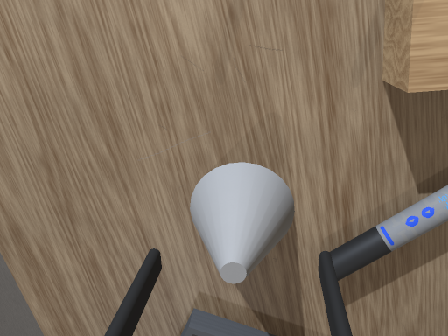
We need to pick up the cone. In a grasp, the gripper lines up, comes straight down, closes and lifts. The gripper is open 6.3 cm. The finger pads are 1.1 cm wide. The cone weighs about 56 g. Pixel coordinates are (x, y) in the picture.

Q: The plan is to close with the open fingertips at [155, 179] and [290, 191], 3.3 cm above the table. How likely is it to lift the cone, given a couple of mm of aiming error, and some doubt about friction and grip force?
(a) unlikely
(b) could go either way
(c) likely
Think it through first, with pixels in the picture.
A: Way in: clear.
Between the pads: nothing. They close 1.3 cm to the side of it.
Answer: a
